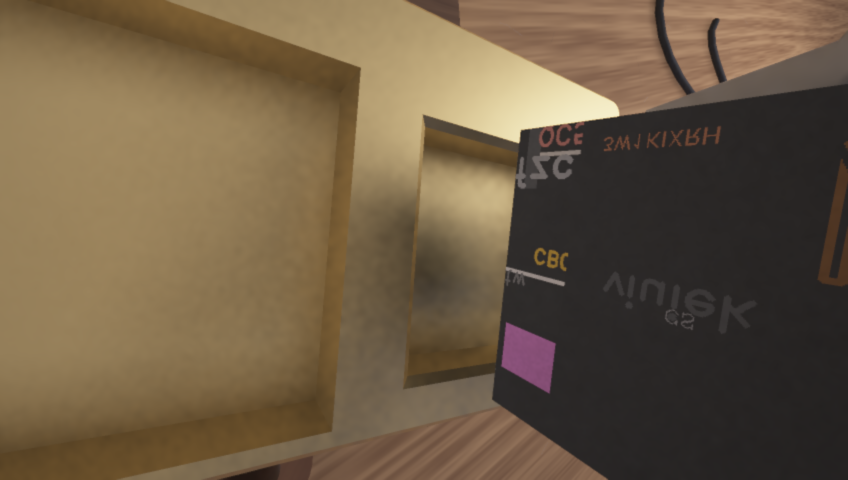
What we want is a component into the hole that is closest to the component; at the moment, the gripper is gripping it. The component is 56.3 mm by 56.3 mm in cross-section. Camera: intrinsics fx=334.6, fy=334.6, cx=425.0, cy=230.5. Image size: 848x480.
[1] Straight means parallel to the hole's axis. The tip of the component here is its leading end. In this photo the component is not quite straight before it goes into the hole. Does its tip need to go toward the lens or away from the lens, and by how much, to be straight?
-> Away from the lens, 7°

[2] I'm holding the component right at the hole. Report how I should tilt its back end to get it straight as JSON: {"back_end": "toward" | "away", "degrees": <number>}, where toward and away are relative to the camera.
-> {"back_end": "toward", "degrees": 7}

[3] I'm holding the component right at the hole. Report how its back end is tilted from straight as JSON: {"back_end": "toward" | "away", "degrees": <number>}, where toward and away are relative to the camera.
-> {"back_end": "away", "degrees": 7}

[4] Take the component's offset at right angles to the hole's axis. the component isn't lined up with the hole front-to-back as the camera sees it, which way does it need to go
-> forward, toward the camera

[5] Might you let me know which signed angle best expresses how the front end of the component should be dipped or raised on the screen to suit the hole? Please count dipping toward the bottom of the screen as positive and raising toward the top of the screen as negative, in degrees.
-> +6°

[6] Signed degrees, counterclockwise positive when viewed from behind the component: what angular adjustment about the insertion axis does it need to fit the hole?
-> -4

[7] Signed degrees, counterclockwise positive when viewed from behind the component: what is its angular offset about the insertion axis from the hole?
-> +4

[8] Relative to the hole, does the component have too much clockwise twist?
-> No.
